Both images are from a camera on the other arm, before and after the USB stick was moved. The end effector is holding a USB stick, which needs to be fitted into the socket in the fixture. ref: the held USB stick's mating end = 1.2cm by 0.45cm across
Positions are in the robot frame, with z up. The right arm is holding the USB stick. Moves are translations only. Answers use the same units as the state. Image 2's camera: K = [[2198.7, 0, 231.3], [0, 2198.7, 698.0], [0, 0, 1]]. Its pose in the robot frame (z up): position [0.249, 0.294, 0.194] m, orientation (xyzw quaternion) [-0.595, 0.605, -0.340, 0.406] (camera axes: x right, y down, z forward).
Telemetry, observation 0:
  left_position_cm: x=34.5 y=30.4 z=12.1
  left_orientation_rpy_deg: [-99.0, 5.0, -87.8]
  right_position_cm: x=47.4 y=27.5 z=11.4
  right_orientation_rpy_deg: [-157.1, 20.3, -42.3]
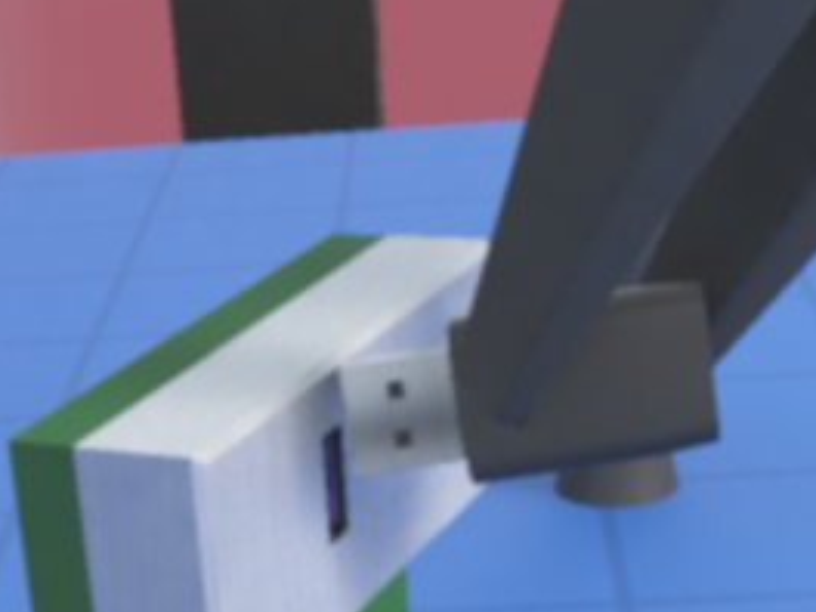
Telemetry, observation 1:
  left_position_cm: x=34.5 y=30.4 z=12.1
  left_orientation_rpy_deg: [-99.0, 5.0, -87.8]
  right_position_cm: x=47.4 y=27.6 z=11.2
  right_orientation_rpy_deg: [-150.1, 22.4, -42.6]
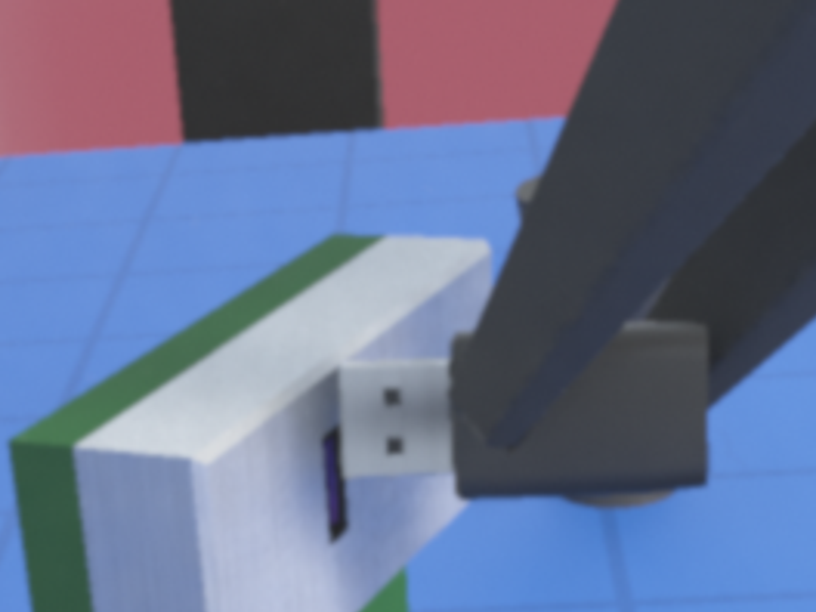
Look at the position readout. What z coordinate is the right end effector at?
11.2 cm
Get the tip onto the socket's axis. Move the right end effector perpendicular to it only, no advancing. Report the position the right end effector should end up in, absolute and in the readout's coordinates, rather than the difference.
x=47.4 y=27.6 z=10.5
